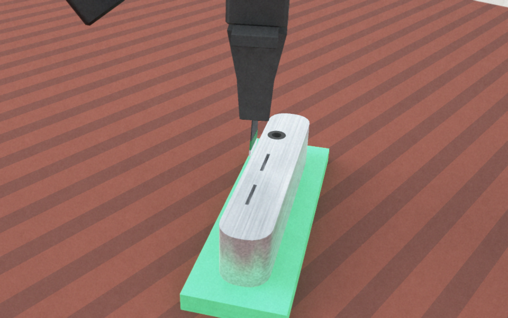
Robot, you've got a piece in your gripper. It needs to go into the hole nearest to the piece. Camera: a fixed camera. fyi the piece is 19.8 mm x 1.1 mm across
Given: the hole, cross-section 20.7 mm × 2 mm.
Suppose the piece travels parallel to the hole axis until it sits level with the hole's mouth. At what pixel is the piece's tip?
(252, 161)
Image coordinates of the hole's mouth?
(264, 161)
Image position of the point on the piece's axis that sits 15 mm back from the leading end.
(254, 127)
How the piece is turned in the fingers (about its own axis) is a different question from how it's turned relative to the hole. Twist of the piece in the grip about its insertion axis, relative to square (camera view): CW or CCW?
CW
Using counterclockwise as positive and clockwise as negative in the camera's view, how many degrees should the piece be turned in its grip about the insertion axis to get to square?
+8°
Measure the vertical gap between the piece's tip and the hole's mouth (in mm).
8.5 mm
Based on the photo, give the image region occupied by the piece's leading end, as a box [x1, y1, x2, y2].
[248, 143, 256, 156]
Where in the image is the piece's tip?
(252, 149)
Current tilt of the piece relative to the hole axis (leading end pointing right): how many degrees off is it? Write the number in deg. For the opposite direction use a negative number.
-2
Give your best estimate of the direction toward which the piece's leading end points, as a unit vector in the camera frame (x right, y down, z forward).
[-0.07, 0.89, 0.45]
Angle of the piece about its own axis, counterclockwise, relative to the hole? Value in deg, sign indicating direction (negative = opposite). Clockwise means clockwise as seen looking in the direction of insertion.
2
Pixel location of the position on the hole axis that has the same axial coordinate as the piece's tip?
(265, 150)
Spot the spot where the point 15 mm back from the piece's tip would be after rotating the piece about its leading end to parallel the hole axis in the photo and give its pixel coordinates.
(253, 127)
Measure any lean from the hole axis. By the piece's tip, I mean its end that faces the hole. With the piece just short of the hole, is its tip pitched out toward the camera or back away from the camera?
Out toward the camera
